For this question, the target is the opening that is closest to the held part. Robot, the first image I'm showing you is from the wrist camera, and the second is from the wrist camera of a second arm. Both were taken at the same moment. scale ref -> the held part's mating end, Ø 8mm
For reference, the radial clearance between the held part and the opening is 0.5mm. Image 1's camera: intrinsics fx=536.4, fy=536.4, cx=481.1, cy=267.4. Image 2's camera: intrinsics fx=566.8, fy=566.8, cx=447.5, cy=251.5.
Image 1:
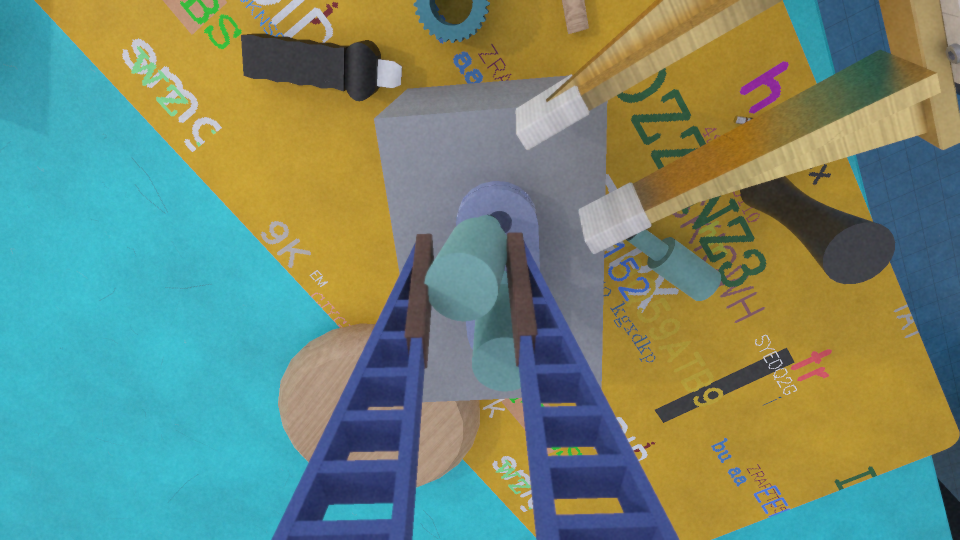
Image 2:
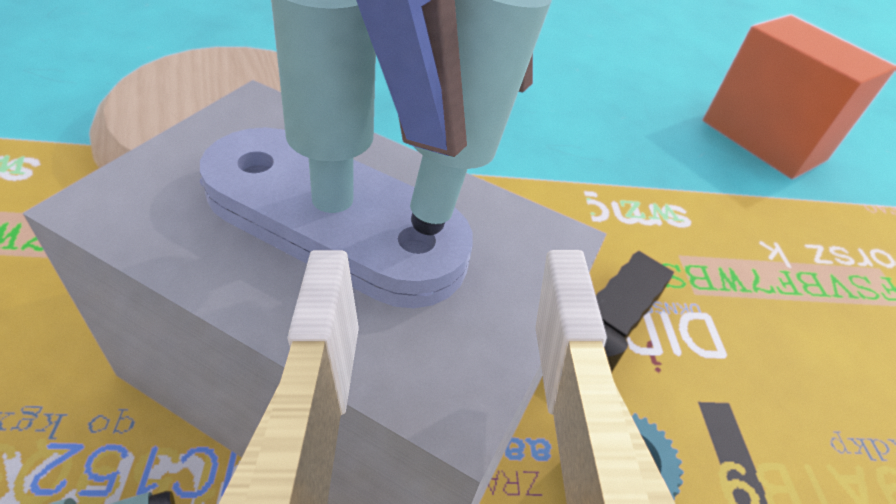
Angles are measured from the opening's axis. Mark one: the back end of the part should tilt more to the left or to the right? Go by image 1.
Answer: right

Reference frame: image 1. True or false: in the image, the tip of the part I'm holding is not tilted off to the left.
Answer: True

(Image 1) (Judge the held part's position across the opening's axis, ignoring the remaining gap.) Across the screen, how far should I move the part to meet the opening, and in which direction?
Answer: 4 mm to the right

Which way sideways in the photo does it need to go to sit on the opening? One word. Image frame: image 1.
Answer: right

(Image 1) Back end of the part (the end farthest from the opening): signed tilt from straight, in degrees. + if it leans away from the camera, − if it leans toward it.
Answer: -5°

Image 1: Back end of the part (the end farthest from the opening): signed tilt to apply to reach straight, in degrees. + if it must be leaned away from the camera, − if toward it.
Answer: 5°

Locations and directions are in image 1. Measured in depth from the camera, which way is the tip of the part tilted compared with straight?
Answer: Away from the camera
